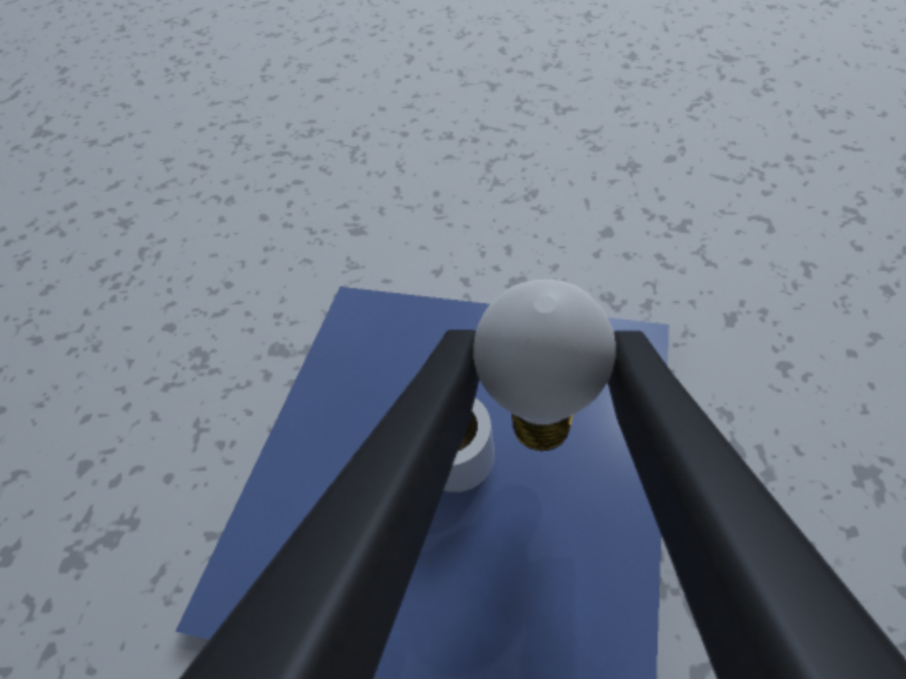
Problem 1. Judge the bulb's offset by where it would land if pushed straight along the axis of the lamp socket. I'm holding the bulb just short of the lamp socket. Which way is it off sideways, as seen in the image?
Right.
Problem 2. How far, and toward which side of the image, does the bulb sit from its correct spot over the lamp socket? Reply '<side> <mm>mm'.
right 22.3mm
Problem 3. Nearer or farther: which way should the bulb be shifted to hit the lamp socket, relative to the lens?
Farther
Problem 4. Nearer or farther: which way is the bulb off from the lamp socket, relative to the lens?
Nearer
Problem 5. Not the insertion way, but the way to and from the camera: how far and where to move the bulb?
5.1 mm farther from the camera
